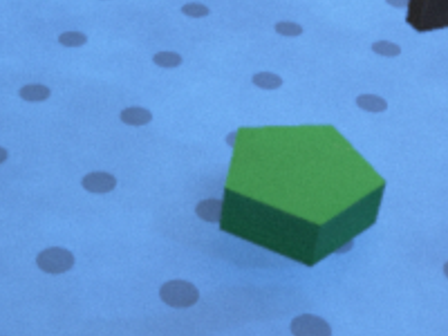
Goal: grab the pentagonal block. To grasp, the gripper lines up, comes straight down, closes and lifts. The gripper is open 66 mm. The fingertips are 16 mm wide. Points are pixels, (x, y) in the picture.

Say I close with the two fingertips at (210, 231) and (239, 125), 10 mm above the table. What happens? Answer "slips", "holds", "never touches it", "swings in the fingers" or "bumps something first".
holds
